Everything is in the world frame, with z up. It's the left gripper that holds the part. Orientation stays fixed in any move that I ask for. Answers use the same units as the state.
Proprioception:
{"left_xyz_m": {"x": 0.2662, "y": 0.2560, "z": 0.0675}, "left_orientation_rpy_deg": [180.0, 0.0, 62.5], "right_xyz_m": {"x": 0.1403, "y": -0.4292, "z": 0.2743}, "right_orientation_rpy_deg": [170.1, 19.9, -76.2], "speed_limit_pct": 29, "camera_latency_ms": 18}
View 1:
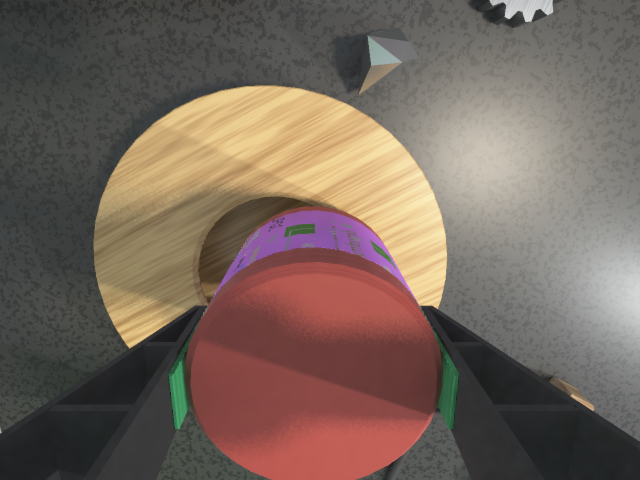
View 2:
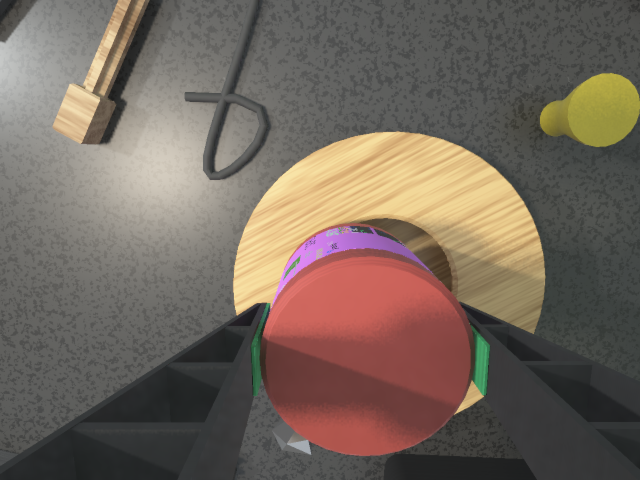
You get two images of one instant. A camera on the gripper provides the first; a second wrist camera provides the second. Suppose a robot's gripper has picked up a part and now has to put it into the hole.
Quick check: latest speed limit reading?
29%
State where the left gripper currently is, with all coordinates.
{"x": 0.2662, "y": 0.2560, "z": 0.0675}
